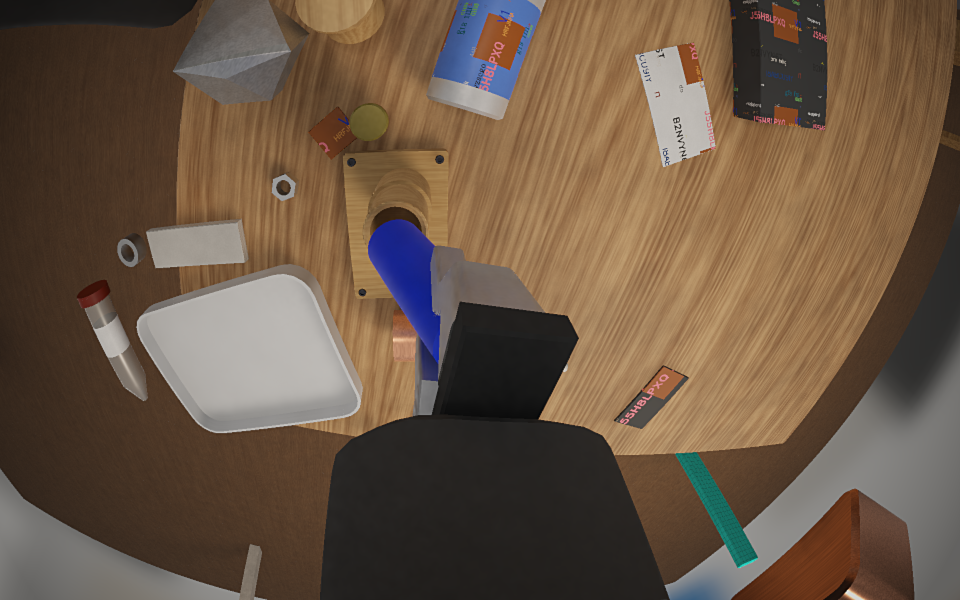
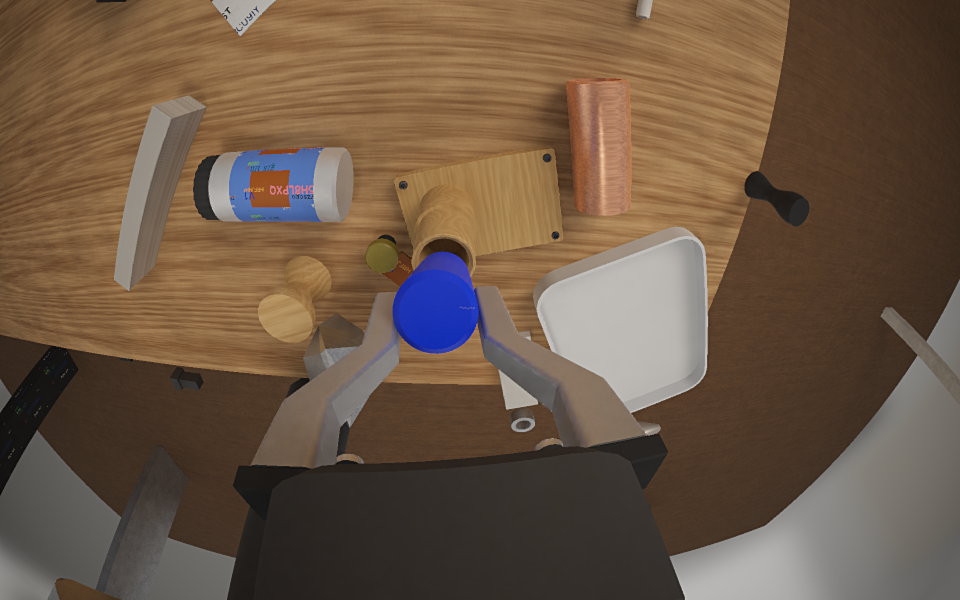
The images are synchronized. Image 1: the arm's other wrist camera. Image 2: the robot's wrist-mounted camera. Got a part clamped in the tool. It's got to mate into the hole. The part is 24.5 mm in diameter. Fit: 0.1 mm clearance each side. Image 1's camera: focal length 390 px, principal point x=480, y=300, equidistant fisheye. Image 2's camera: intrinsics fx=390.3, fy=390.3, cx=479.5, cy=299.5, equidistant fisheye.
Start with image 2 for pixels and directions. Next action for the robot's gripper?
Tilt the part's rear end 23° away from the viewer, pivoting on its tip. Then guide it straight in.
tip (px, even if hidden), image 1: x=393, y=244
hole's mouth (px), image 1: x=395, y=233
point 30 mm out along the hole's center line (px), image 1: x=390, y=259
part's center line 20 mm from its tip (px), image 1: x=410, y=264
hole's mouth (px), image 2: x=443, y=263
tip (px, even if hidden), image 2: x=442, y=278
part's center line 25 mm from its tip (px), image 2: x=440, y=287
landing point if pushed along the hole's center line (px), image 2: x=443, y=263
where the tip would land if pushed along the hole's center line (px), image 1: x=395, y=233
